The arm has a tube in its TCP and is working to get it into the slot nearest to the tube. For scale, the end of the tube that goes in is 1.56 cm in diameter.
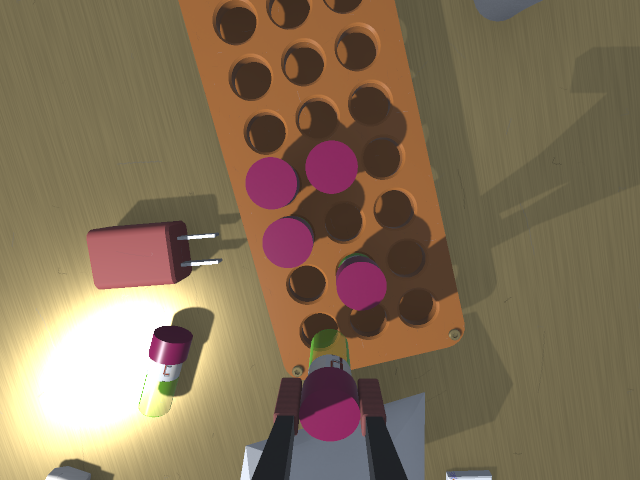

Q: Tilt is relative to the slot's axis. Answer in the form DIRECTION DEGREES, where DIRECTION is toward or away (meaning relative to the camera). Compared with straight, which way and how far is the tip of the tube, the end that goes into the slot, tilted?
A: toward 5
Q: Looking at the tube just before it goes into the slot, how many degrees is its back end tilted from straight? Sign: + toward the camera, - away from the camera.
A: -5°
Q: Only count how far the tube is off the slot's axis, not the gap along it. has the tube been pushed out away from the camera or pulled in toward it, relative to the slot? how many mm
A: pushed out away from the camera, 1.3 mm
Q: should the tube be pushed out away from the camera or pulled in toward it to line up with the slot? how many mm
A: pulled in toward the camera, 1.3 mm
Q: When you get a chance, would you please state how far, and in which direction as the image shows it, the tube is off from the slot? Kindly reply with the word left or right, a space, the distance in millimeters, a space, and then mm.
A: right 4.4 mm
